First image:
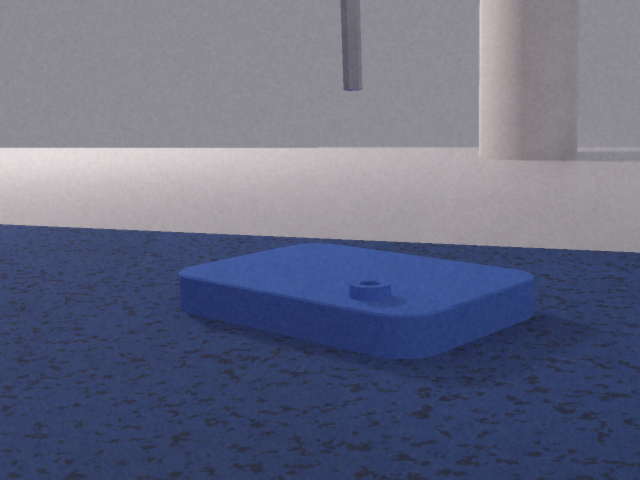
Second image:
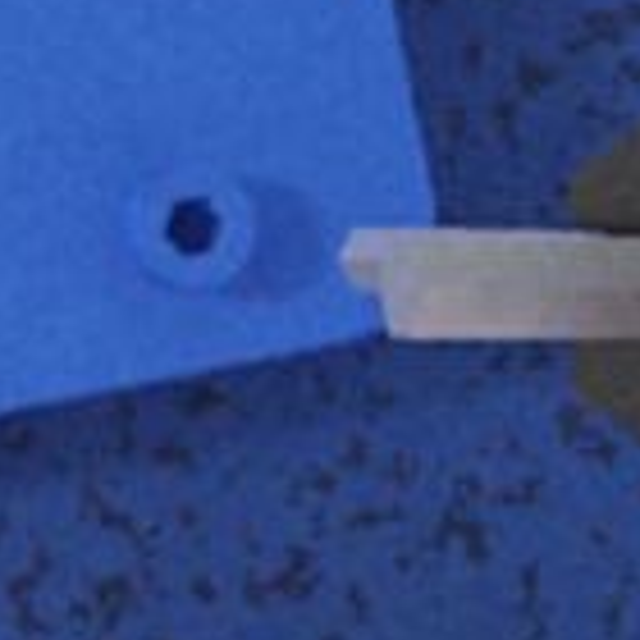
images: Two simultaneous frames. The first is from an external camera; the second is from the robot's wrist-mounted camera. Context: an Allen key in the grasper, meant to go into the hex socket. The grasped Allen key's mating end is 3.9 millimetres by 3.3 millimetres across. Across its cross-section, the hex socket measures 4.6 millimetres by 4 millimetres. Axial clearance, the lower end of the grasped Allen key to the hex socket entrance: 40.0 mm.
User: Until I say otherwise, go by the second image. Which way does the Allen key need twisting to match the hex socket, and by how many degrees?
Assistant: Counterclockwise, 11.4°

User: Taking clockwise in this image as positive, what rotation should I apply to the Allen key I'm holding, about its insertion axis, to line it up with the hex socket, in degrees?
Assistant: -11.4°

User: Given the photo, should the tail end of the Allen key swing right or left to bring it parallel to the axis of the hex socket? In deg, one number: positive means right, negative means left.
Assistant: -1.3

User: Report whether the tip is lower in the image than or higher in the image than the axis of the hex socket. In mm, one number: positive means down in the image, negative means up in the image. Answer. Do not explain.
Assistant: 3.0

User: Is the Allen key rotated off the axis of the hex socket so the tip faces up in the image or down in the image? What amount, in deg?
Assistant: Up, 2.3°

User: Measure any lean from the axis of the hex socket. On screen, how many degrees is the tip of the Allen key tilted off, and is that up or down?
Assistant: 2.3°, up

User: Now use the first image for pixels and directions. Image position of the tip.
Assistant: (352, 90)

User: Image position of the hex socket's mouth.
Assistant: (369, 283)

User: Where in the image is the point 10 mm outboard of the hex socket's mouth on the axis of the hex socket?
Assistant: (369, 236)

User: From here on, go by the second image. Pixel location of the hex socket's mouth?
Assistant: (195, 227)

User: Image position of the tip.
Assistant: (370, 258)

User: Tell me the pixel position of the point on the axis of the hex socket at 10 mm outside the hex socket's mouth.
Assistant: (234, 222)

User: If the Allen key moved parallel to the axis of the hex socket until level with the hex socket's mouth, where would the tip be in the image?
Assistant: (180, 268)

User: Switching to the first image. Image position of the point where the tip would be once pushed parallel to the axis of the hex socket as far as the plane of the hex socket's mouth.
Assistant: (355, 284)

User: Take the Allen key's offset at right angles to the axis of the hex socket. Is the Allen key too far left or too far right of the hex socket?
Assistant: left
